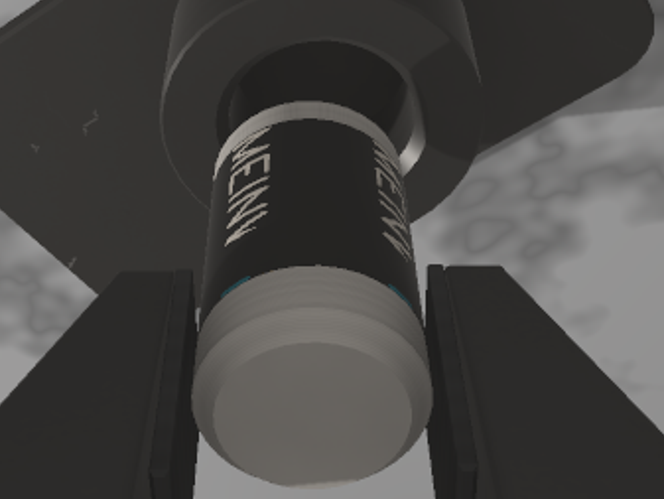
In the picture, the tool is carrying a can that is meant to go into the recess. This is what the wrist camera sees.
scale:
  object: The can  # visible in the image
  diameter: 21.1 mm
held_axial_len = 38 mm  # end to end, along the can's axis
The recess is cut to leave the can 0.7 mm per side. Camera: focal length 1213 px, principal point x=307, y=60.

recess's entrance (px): x=322, y=126
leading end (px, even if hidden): x=308, y=172
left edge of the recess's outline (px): x=228, y=128
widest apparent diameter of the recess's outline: 187 px
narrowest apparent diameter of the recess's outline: 150 px
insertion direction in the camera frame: [-0.01, -0.55, 0.83]
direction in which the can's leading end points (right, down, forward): [-0.01, -0.48, 0.88]
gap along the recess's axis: 9 mm
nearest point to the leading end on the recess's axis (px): x=323, y=172
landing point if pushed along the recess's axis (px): x=307, y=126
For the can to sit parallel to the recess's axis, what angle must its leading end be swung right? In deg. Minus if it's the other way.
0
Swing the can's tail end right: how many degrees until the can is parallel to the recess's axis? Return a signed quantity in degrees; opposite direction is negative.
0
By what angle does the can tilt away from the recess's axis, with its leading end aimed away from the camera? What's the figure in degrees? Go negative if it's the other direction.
5
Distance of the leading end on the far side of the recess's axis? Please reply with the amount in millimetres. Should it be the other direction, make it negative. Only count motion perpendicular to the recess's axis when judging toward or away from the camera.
0
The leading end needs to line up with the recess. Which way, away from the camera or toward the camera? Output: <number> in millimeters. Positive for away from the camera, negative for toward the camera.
0
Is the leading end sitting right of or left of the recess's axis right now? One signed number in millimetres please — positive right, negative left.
-2
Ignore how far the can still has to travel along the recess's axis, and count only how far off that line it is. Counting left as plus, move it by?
-2 mm
